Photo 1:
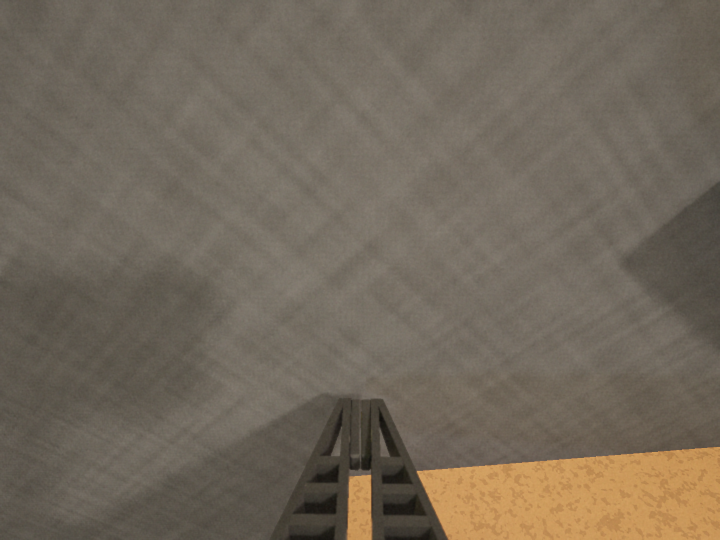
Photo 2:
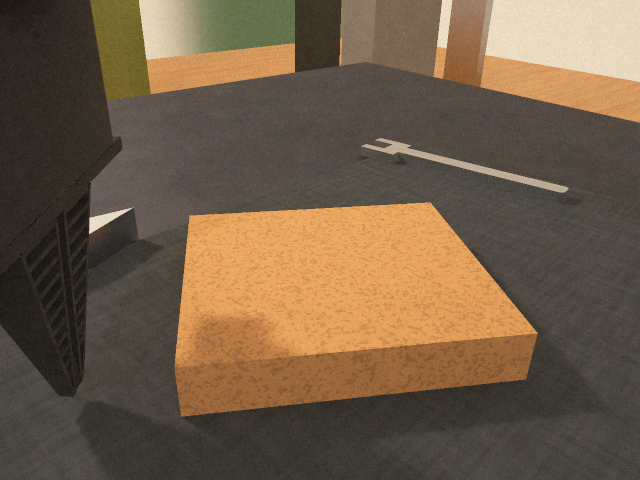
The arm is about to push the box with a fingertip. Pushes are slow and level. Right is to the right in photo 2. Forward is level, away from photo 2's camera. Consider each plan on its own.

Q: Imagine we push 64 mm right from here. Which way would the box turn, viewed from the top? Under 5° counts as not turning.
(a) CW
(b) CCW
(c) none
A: b

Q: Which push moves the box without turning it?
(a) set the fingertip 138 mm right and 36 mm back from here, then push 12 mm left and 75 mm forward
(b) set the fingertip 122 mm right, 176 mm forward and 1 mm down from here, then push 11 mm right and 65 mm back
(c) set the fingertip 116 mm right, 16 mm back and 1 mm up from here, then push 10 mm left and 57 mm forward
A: (c)

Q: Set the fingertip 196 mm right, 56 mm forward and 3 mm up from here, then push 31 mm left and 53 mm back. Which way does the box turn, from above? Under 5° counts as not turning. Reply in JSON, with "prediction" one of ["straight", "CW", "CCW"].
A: {"prediction": "CW"}

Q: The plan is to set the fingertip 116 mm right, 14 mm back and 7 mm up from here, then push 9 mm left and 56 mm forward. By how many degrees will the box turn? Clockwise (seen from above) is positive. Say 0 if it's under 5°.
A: 0

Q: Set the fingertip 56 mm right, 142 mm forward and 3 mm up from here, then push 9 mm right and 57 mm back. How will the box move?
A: It slides, and turns counterclockwise by about 15° (seen from above).

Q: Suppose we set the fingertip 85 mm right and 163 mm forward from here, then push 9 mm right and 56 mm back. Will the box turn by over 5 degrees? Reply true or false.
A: false

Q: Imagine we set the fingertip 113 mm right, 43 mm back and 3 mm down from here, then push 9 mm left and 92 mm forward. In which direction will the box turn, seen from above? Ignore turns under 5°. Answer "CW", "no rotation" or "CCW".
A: no rotation

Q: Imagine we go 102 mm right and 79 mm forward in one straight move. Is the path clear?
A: No.
